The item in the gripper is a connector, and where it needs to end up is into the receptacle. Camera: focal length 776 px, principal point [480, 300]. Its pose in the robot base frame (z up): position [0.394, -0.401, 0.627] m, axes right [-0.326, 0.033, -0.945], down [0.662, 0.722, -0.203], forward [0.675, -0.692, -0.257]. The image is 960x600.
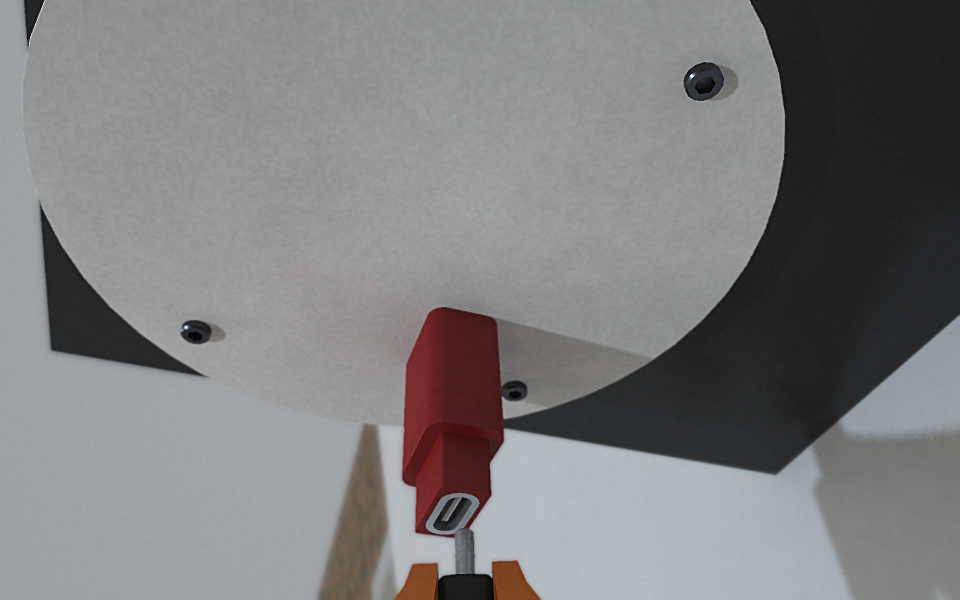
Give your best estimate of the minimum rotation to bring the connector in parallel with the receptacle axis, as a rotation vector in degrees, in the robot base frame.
[0, 0, 0]
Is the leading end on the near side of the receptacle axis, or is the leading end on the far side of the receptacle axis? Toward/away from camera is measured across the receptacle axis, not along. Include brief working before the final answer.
Leading end at [464, 542], receptacle at [452, 514]
Gap along the axis ≈ 2.2 mm
Pushed straight in, it lands at [464, 526]
Its miss has a component of 12.7 px to the far side
Scale that way ≈ 3.78 px/mm
Offset = 12.7 / 3.78 = 3.4 mm
Answer: far side
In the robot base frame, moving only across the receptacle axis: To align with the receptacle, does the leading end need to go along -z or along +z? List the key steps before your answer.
Move right ≈ -1.6 mm, along [-0.31, 0.00, -0.95]
Move to the far side ≈ -3.4 mm, along [0.95, 0.00, -0.31]
z: -1.6 × -0.95 + -3.4 × -0.31 = 2.6 mm
Answer: +z
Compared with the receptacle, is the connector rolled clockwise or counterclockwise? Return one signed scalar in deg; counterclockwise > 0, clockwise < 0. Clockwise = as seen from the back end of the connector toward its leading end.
19
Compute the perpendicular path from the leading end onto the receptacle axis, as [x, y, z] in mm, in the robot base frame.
[-2.7, 0.0, 2.5]
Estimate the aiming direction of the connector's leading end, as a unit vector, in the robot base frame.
[0.00, -1.00, 0.00]
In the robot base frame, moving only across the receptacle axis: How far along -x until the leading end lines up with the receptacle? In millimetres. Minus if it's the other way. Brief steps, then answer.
Move right ≈ -1.6 mm, along [-0.31, 0.00, -0.95]
Move to the far side ≈ -3.4 mm, along [0.95, 0.00, -0.31]
x: -1.6 × -0.31 + -3.4 × 0.95 = -2.7 mm
Answer: 2.7
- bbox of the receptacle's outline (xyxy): [433, 496, 471, 530]
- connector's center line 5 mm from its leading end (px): [465, 580]
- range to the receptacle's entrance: 10.3 cm
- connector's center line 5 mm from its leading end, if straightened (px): [465, 580]
